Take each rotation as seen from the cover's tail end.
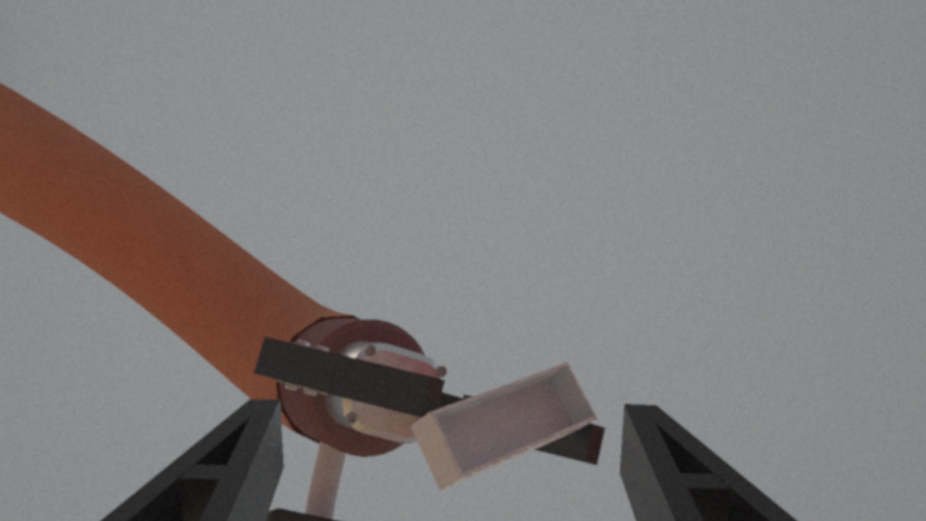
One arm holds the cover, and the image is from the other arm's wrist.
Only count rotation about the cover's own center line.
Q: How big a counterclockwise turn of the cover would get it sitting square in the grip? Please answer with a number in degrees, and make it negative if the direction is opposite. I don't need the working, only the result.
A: +31.9

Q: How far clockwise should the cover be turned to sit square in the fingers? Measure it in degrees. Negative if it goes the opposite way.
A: -31.9
